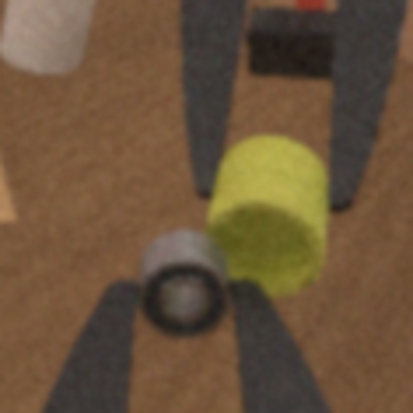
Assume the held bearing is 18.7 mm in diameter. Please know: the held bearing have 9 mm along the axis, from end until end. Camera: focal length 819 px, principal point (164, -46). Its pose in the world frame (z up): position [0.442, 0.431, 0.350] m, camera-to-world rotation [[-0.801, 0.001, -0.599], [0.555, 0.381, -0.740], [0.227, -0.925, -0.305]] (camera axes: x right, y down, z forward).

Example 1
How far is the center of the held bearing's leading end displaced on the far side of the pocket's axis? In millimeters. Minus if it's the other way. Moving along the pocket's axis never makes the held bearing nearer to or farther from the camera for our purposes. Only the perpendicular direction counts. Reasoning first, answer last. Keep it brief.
Leading end at (183, 270), pocket at (262, 251)
Gap along the axis ≈ 5.5 mm
Pushed straight in, it lands at (188, 252)
Its miss has a component of 19.5 px away from the camera
Scale that way ≈ 3.74 px/mm
Offset = 19.5 / 3.74 = 5.2 mm
Answer: +5.2
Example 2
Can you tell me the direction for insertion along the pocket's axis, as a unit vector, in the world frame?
[-0.71, -0.69, 0.11]
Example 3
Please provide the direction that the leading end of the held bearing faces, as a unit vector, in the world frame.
[-0.59, -0.80, -0.06]
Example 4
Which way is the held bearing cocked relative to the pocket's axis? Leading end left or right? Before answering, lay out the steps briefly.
Leading end at (183, 270)
10 mm back along its center line: (184, 303)
If it were straight, that would be at (174, 307)
The difference has a component of 9.2 px right
At about 5.19 px/mm, that's 9.2 / 5.19 = 1.8 mm
Its back end leans asin(1.8 / 10) = 10° that way, so its leading end points left
Answer: Left
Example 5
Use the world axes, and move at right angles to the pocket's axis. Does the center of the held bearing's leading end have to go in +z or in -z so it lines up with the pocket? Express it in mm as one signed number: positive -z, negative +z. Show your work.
Move right ≈ 15.0 mm, along [-0.69, 0.72, 0.08]
Move away from the camera ≈ -5.2 mm, along [-0.14, -0.02, -0.99]
z: 15.0 × 0.08 + -5.2 × -0.99 = 6.3 mm
Answer: -6.3
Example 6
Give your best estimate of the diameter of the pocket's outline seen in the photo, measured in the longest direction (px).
95 px
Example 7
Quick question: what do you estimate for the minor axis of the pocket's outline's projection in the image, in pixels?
73 px
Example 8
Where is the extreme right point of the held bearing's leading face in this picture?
(228, 277)
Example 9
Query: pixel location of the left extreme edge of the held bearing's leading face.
(138, 264)
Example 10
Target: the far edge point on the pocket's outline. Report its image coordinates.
(254, 286)
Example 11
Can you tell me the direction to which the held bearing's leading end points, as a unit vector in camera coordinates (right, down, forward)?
[0.01, -0.25, 0.97]
